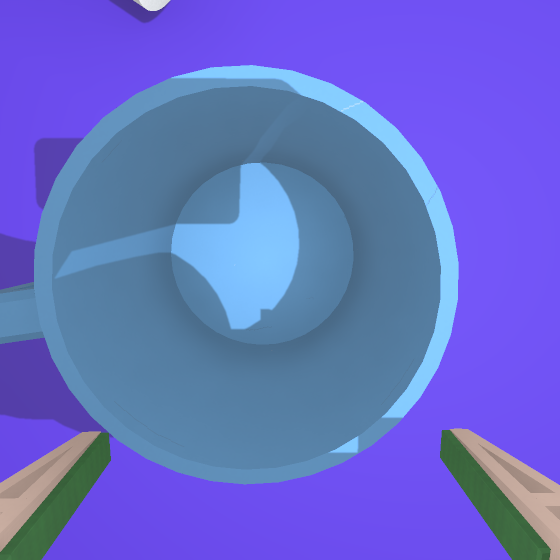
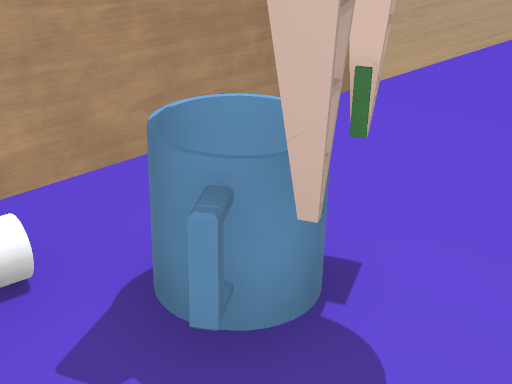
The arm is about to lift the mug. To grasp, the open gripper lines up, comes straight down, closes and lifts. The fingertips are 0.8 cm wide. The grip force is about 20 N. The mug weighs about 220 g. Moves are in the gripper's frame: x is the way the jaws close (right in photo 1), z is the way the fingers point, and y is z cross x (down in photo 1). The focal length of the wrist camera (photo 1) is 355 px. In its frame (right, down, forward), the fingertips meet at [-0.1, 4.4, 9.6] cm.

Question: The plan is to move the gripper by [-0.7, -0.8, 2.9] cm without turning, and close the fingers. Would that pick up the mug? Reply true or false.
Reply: false

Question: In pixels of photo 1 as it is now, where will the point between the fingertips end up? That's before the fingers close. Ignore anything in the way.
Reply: [254, 371]

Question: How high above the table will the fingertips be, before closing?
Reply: 3.6 cm

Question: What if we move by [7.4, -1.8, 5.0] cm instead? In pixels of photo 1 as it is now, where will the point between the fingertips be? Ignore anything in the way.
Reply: [457, 326]

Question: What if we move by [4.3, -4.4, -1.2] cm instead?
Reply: [470, 293]

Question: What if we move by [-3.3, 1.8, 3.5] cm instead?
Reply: [187, 432]

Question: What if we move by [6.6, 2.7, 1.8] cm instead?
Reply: [471, 483]

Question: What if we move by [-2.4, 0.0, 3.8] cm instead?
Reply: [211, 383]

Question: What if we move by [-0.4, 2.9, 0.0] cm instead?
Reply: [262, 537]

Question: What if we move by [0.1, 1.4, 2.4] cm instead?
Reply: [279, 438]
